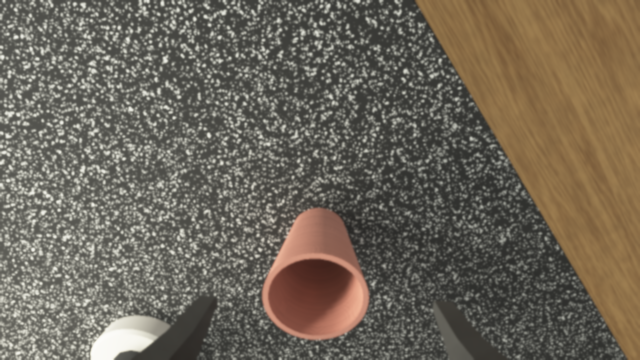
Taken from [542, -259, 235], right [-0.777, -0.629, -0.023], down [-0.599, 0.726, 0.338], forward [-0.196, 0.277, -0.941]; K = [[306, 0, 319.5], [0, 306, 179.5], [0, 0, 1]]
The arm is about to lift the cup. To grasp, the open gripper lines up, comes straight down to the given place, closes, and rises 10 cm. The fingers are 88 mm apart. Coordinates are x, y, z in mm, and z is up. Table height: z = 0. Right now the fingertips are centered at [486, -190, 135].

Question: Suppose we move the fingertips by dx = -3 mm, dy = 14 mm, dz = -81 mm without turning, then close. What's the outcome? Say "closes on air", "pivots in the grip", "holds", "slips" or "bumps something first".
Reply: slips
